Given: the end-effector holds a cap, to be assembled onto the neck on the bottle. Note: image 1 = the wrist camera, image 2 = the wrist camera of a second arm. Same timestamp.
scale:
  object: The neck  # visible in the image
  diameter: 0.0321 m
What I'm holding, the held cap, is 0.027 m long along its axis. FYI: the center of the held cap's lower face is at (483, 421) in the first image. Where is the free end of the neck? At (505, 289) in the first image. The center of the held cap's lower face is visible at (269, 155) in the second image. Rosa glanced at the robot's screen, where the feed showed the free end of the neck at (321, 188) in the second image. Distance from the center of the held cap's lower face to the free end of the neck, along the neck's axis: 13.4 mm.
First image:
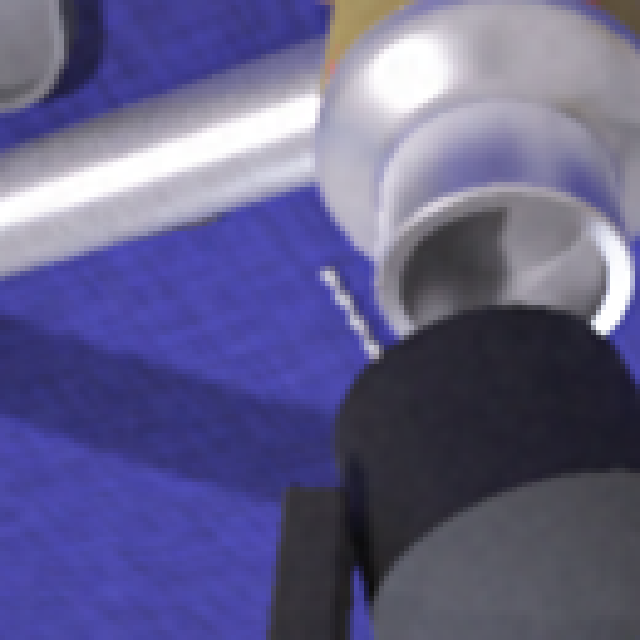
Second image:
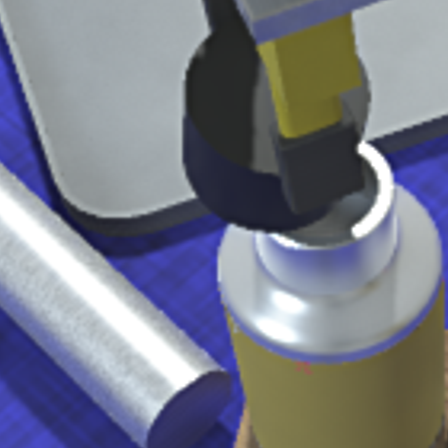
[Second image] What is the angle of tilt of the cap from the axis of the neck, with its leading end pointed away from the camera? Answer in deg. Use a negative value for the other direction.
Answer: 11
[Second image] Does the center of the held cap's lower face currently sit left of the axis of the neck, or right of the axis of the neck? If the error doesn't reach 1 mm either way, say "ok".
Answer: left
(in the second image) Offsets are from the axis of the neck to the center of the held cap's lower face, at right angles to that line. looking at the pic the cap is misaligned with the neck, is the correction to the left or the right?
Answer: to the right
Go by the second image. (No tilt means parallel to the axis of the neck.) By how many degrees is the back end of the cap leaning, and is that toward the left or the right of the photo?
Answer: 8°, toward the right.
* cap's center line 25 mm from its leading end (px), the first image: (543, 578)
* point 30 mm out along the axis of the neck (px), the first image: (517, 482)
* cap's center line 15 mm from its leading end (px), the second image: (274, 120)
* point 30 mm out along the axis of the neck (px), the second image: (310, 99)
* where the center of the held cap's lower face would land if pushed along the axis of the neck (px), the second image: (275, 193)
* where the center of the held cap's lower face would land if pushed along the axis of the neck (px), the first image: (480, 343)
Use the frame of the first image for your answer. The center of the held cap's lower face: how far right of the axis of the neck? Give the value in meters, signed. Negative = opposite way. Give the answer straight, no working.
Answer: -0.0034
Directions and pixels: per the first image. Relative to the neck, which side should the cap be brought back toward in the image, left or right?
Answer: Right
